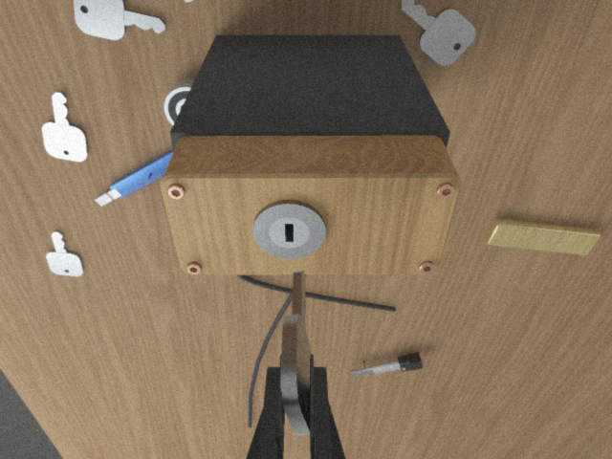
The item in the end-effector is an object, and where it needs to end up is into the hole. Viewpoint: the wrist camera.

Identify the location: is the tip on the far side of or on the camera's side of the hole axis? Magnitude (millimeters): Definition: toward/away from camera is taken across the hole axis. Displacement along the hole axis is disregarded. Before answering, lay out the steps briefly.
Tip at (300, 273), hole at (289, 233)
Gap along the axis ≈ 19.9 mm
Pushed straight in, it lands at (300, 231)
Its miss has a component of 2.2 px towards the camera
Scale that way ≈ 2.21 px/mm
Offset = 2.2 / 2.21 = 1.0 mm
So: 1.0 mm to the camera's side
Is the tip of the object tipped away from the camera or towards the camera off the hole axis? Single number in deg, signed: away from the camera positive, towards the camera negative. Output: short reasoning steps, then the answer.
If it were straight, the object would be seen about 46° from end-on
It's seen about 50° from end-on
Its rear end leans 50 - 46 = 4° away from the camera, so its tip points towards the camera
So: -4
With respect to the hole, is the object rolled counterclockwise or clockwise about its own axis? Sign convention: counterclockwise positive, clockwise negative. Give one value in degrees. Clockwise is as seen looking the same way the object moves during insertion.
10
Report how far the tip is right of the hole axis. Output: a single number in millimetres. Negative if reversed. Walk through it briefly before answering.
Tip at (300, 273), hole at (289, 233)
Gap along the axis ≈ 19.9 mm
Pushed straight in, it lands at (300, 231)
Its miss has a component of 10.9 px right
Scale that way ≈ 2.92 px/mm
Offset = 10.9 / 2.92 = 3.7 mm
So: 3.7
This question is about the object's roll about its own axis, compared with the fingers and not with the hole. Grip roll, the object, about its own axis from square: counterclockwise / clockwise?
Counterclockwise
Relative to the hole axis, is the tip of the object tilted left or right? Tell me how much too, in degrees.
0°
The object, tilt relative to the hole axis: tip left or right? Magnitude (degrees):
0°
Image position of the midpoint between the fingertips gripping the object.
(297, 372)
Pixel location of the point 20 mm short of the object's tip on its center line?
(299, 328)
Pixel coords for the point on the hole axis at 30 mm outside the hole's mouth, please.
(286, 300)
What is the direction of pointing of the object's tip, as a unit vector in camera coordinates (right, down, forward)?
[0.00, -0.70, 0.72]
